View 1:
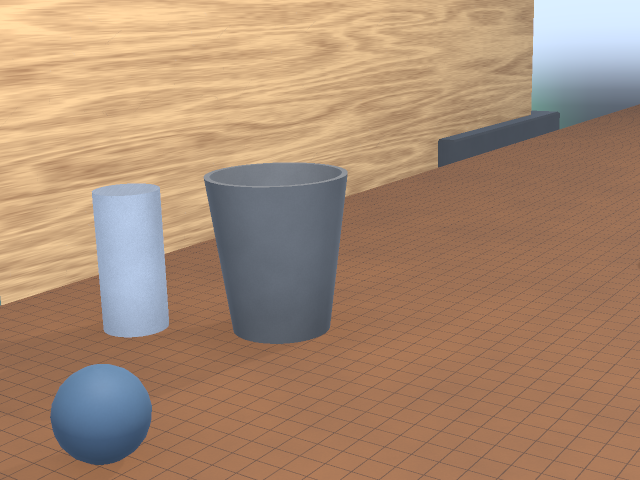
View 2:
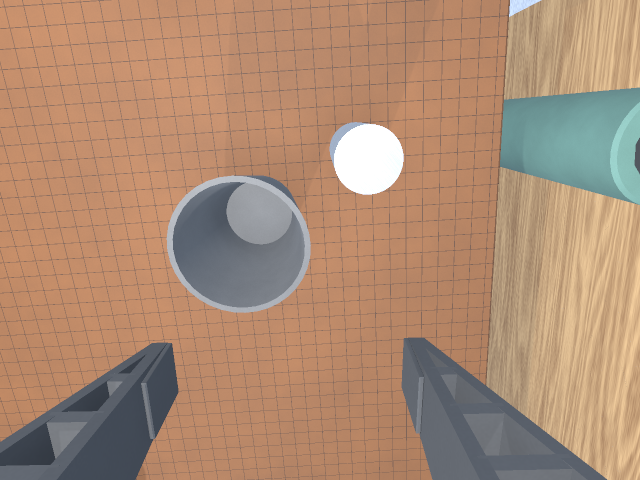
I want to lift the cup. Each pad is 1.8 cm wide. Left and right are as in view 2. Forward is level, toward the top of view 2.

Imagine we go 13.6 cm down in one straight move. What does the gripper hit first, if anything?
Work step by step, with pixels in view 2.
Path of the gripper's tip: (289, 365) to (303, 239)
Height above the table: 21.7 cm to 8.0 cm
Nothing is in the way.
Answer: Nothing
